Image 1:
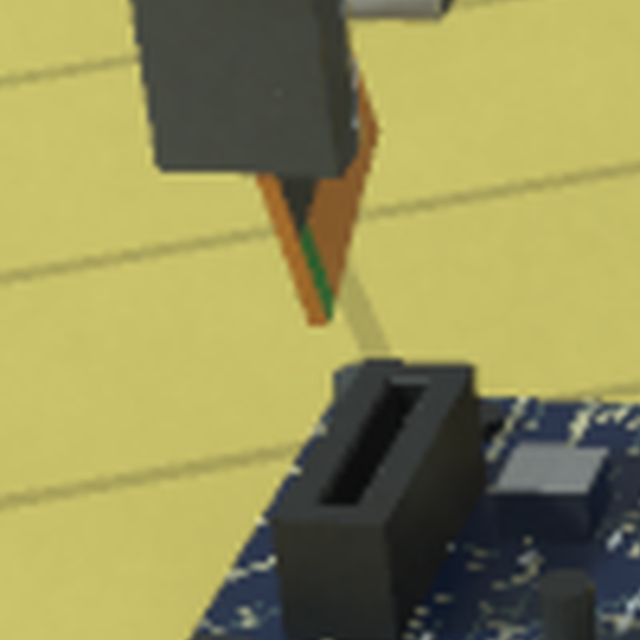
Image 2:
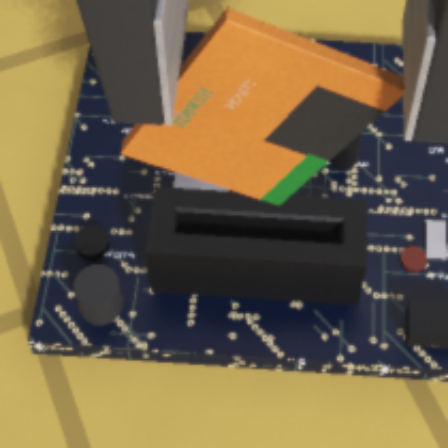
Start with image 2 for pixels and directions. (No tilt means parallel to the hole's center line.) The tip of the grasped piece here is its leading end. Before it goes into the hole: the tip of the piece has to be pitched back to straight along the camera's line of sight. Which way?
Toward the lens
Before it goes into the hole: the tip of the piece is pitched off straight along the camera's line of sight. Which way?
Away from the lens
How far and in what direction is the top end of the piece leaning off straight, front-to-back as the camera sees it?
2° toward the camera
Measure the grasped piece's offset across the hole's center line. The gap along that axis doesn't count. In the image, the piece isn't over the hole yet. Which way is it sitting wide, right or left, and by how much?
Left, 8 mm
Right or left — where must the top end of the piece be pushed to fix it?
It must be pushed to the left.
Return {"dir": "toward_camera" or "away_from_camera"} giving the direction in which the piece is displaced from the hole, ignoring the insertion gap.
{"dir": "toward_camera"}
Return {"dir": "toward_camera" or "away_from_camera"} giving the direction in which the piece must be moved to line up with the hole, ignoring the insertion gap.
{"dir": "away_from_camera"}
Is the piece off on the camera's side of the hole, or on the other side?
the camera's side
